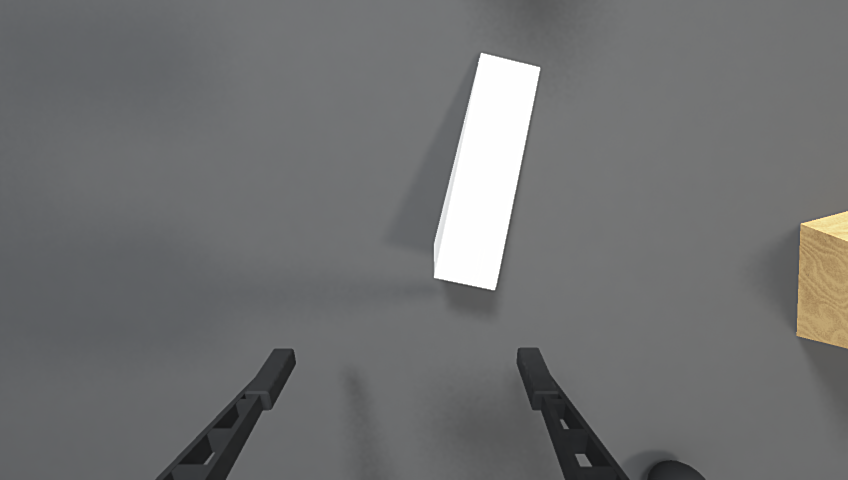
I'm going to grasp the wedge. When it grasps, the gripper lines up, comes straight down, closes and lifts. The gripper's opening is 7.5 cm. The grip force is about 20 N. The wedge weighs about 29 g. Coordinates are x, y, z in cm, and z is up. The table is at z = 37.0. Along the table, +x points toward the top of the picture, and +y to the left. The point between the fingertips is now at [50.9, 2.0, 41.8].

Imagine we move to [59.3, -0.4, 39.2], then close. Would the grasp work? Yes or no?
No

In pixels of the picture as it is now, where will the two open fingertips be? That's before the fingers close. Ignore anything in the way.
[366, 95] and [596, 90]

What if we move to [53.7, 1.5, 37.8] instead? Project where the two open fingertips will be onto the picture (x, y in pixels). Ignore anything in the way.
[333, 240] and [512, 238]

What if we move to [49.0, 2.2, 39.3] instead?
[317, 355] and [493, 354]
